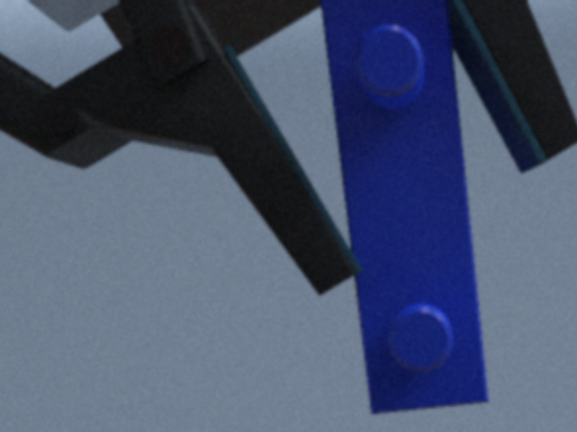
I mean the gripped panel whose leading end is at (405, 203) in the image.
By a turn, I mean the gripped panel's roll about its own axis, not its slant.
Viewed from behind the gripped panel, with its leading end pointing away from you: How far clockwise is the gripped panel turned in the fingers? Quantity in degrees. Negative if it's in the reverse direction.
-24
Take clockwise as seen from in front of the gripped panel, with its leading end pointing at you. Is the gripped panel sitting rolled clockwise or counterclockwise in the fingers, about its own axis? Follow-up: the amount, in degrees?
24 degrees clockwise
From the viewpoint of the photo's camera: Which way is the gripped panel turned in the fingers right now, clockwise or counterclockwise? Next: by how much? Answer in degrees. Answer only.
24 degrees clockwise
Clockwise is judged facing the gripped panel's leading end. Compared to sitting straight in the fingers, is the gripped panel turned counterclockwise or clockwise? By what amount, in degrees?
24 degrees clockwise
